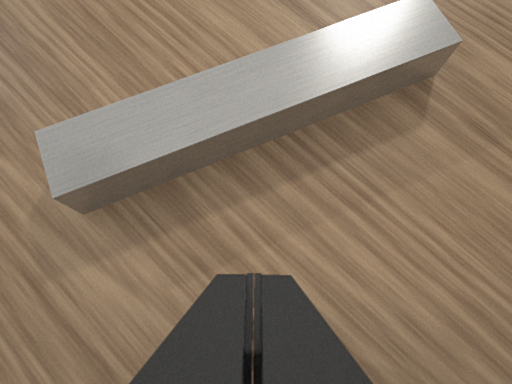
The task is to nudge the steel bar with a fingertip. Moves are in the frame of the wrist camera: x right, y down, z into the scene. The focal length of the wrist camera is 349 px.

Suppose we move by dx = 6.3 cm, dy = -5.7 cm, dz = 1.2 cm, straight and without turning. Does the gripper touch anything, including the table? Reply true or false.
false

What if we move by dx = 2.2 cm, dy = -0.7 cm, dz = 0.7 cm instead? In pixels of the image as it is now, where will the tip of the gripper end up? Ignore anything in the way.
(326, 265)

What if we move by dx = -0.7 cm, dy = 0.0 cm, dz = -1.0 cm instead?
(226, 306)

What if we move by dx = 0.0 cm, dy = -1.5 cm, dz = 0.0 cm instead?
(253, 242)

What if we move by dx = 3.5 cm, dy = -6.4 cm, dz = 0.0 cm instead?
(374, 73)
